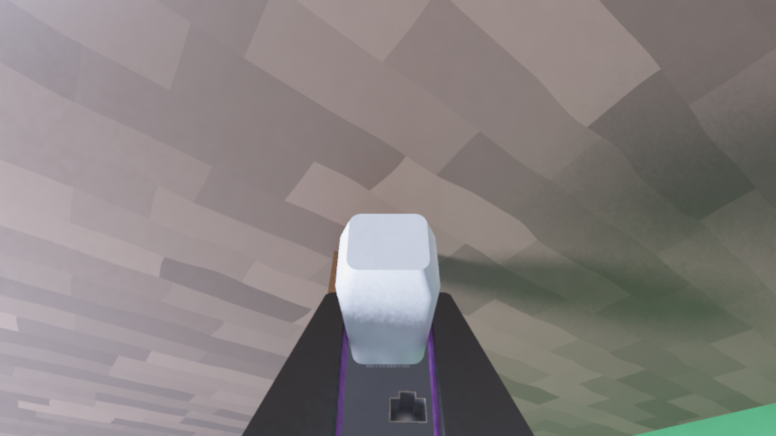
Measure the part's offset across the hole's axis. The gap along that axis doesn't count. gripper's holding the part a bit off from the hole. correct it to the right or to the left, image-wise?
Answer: to the right
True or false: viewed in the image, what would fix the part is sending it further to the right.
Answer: True
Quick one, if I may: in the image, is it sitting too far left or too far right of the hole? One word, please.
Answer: left
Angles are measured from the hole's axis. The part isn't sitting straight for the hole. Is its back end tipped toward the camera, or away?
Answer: Toward
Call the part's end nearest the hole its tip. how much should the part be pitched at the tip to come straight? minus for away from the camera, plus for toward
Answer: +7°
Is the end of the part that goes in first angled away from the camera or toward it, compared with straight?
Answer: away
